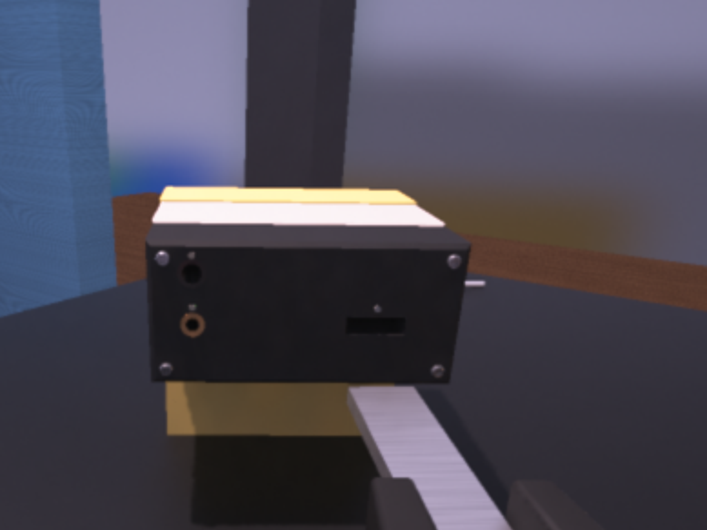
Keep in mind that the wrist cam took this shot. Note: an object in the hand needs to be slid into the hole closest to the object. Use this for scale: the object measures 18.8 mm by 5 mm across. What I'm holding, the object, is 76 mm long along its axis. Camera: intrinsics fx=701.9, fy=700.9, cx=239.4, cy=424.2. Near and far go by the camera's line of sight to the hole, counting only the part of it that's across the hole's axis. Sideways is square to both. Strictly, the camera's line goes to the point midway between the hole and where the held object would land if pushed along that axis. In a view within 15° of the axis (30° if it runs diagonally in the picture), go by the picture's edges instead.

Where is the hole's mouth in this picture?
(375, 326)
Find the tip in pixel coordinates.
(379, 394)
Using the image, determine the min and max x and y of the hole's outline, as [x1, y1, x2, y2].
[346, 318, 405, 334]
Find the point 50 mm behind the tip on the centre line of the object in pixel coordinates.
(436, 492)
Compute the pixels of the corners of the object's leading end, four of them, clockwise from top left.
(348, 386), (413, 386), (410, 401), (346, 402)
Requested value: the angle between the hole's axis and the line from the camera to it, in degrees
22°
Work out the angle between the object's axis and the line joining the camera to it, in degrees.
30°
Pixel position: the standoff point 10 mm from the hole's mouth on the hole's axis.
(381, 336)
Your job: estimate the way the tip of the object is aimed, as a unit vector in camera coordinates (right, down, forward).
[-0.08, -0.48, 0.88]
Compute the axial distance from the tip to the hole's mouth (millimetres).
40.3 mm
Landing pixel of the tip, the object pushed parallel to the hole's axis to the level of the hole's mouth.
(355, 346)
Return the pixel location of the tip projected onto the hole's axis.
(403, 370)
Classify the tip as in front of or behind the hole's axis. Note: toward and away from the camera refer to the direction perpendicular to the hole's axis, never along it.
behind
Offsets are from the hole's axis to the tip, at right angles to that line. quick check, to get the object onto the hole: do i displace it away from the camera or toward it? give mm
toward the camera, 2.8 mm
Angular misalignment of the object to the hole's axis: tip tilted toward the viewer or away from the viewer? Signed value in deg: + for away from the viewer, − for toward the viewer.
-4
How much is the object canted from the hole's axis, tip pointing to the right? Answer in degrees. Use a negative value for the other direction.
-1
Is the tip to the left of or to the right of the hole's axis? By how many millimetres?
left, 9.1 mm
